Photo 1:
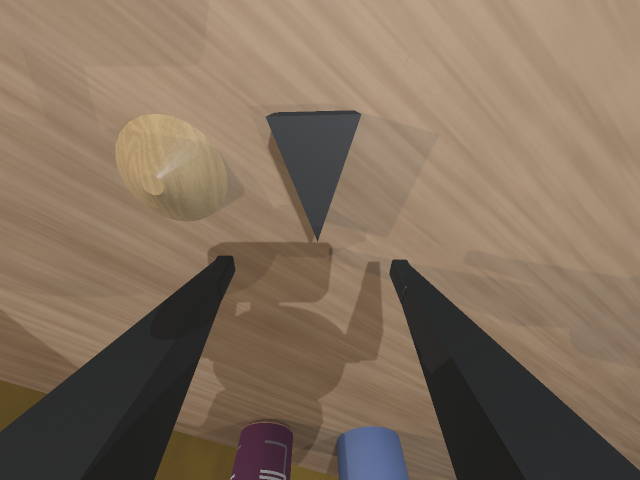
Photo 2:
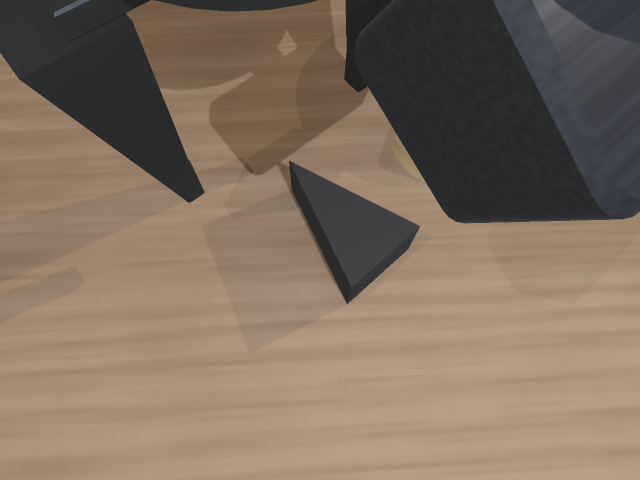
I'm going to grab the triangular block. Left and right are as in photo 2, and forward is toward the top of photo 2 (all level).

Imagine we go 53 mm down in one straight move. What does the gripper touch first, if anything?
The table
